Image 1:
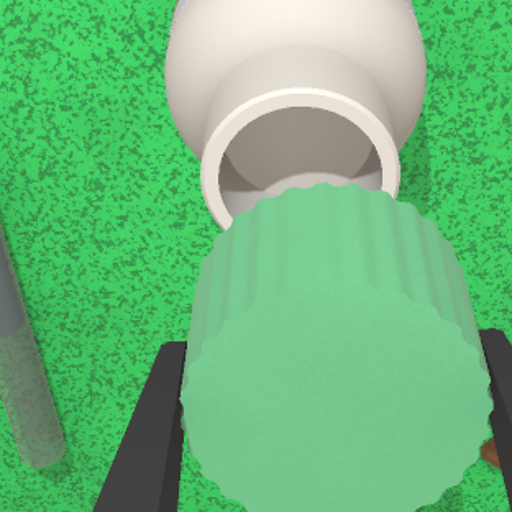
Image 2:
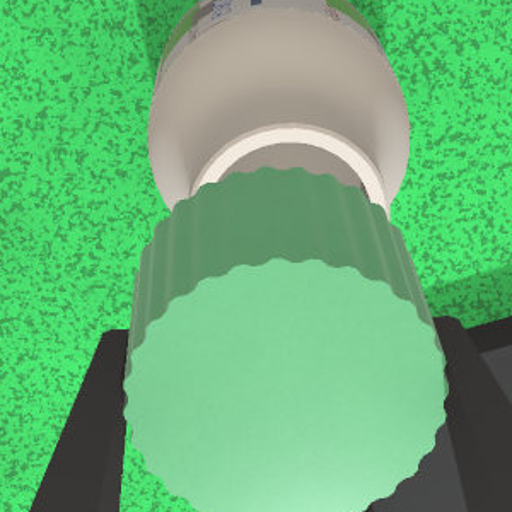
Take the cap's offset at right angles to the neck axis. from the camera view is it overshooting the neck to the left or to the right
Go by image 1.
to the right
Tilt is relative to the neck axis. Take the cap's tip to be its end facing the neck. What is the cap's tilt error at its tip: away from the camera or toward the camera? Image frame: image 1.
The tip is off by 3.3° away from the camera.
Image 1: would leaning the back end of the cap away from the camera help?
yes
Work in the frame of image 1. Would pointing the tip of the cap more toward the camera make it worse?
No
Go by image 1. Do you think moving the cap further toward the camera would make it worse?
No
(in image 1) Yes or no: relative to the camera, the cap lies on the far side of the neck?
Yes
